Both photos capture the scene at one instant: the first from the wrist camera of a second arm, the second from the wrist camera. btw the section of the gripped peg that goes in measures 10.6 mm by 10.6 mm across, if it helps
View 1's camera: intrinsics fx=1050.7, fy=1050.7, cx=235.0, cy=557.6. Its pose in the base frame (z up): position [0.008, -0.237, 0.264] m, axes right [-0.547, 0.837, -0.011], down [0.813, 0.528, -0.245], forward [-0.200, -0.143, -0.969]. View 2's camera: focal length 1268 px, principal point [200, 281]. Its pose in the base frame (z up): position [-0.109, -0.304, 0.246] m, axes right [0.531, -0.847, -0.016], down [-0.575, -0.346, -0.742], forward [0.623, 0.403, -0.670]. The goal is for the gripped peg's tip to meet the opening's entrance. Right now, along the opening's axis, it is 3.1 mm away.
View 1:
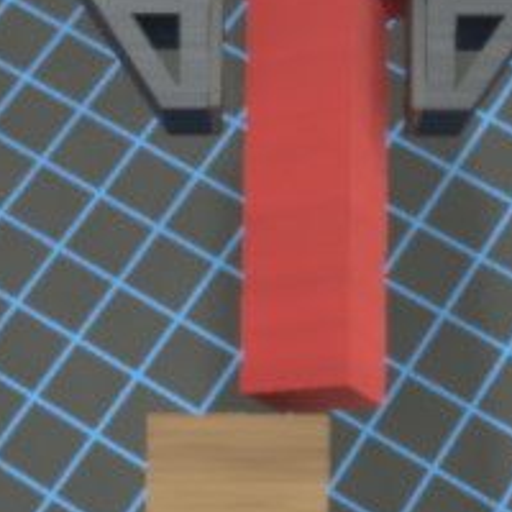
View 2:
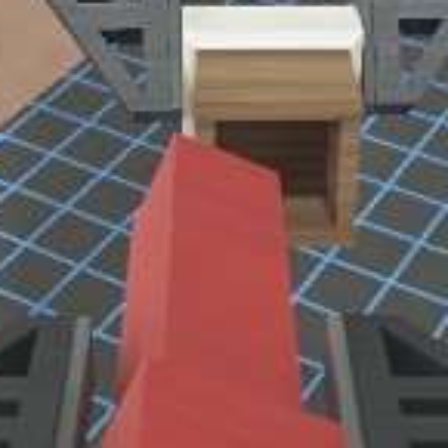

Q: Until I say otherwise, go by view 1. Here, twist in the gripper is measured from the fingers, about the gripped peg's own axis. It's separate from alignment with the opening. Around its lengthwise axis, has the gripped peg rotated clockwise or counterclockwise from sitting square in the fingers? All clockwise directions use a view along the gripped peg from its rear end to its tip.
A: clockwise

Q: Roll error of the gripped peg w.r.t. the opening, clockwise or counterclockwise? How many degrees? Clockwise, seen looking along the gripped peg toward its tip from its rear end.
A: clockwise, 24°
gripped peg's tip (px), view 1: [314, 400]
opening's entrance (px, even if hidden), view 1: [240, 430]
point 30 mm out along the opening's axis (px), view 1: [245, 122]
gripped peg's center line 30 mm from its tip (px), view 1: [318, 95]
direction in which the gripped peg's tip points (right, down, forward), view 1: [-0.02, 1.00, -0.06]
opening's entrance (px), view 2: [276, 176]
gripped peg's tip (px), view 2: [204, 198]
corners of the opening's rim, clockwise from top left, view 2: [215, 120], [341, 119], [335, 230], [215, 230]
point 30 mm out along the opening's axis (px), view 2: [295, 349]
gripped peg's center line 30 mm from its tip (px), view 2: [204, 381]
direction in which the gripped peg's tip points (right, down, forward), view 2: [0.00, -0.52, 0.86]
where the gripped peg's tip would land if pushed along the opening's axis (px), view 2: [204, 183]
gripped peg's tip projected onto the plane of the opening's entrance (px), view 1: [313, 432]
